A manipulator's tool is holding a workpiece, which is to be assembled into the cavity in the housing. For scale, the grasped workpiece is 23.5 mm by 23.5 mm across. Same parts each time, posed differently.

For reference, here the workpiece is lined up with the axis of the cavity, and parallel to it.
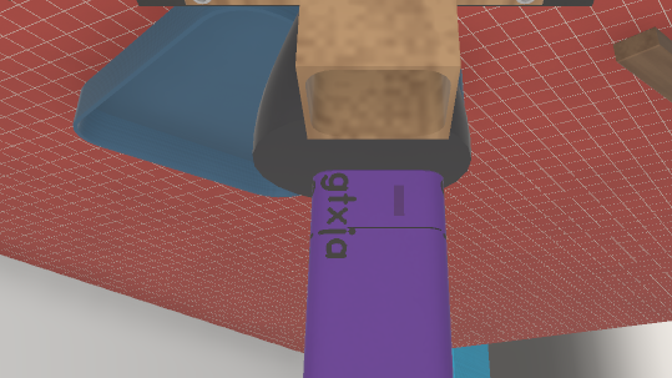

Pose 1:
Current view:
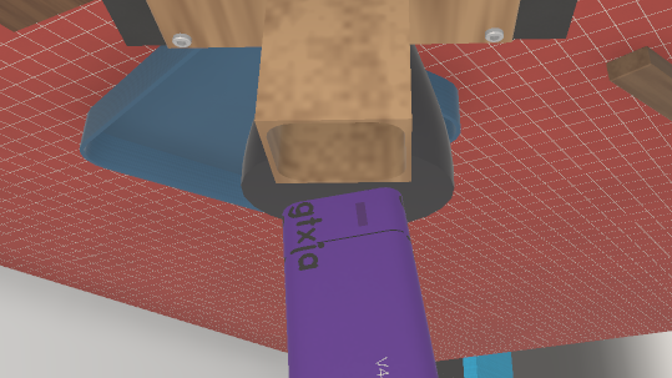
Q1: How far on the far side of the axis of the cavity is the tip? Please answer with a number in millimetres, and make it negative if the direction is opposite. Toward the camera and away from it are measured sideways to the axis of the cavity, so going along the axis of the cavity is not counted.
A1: 0.7
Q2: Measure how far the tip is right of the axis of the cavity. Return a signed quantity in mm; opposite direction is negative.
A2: 2.3
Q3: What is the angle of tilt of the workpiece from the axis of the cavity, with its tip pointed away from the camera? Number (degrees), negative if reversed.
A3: 19.5
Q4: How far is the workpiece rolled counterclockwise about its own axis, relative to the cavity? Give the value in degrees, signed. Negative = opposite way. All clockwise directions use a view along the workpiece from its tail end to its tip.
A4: 3.1
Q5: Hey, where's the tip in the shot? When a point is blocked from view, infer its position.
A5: (347, 232)
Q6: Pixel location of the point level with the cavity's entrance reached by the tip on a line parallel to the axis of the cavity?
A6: (349, 155)
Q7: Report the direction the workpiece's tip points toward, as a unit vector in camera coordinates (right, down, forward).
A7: [-0.13, -0.59, 0.80]
